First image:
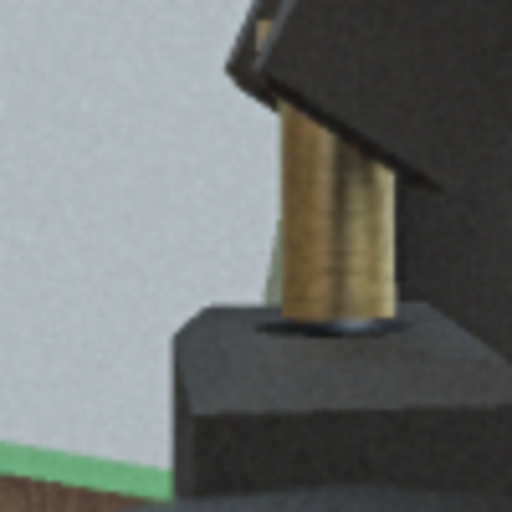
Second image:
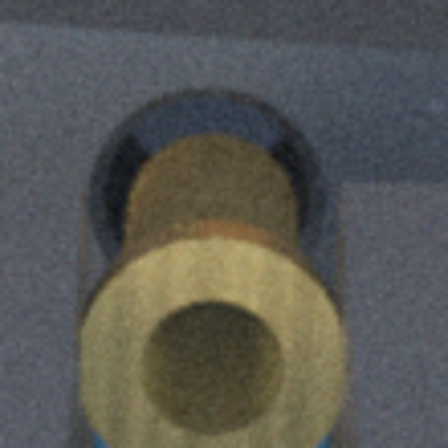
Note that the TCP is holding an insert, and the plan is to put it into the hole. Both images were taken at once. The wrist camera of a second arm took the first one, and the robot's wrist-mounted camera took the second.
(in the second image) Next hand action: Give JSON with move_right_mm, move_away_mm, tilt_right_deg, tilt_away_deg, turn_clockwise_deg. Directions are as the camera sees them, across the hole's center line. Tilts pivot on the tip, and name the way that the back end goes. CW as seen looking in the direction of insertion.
{"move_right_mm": -0.2, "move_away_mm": -0.3, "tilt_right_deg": 0, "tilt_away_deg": 0, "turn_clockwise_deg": 0}
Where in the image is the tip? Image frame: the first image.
(338, 314)
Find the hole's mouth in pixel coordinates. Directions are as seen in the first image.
(334, 327)
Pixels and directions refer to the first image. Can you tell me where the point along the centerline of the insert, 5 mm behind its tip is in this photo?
(337, 227)
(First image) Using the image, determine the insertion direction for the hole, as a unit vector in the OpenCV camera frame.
[0.01, 0.99, -0.11]
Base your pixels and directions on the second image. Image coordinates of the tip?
(212, 213)
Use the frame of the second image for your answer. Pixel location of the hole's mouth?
(206, 201)
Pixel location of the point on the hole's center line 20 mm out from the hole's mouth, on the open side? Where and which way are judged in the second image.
(205, 382)
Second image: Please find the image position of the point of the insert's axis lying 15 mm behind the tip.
(212, 345)
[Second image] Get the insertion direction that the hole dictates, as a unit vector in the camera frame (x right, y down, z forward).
[0.00, -0.30, 0.95]
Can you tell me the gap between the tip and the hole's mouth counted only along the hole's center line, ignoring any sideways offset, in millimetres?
0.7 mm
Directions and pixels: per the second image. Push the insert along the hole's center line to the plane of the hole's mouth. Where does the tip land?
(212, 208)
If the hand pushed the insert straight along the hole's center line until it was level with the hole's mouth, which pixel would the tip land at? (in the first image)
(338, 327)
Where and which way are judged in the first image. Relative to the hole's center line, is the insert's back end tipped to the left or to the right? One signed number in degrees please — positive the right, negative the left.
0
